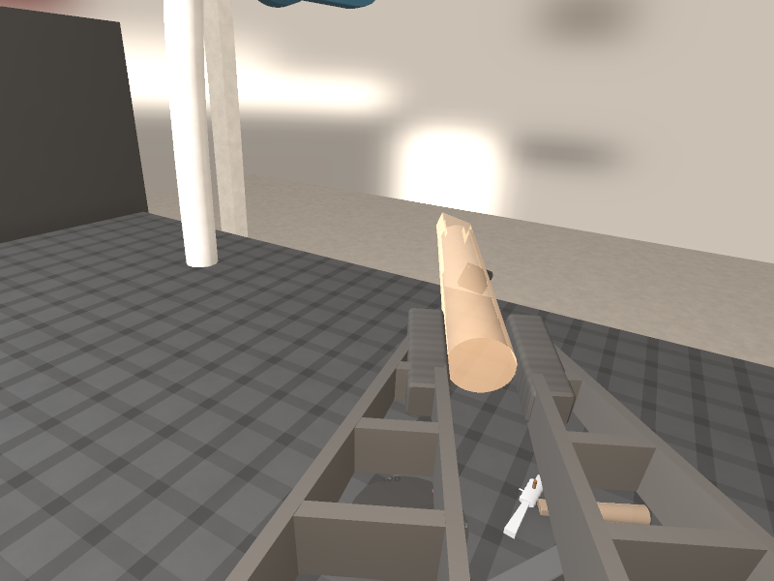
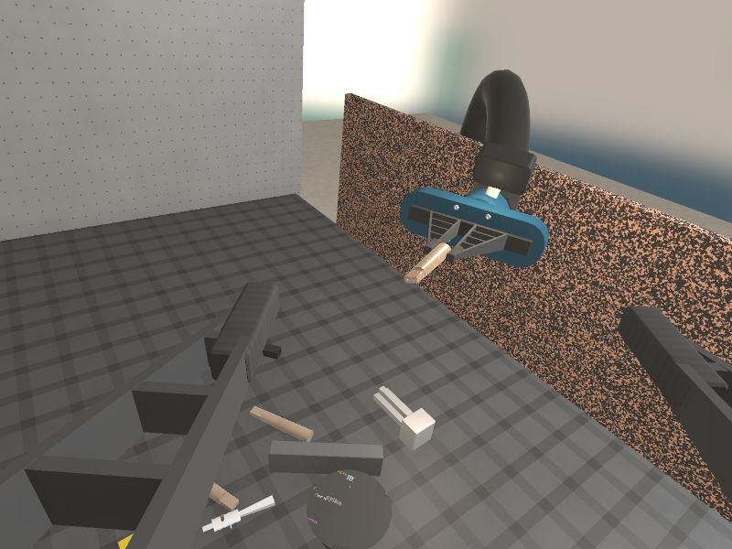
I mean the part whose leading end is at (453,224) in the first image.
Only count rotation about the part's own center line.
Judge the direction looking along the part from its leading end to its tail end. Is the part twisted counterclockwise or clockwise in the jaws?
counterclockwise
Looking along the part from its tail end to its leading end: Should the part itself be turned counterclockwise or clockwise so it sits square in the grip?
counterclockwise
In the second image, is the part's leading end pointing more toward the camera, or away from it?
toward
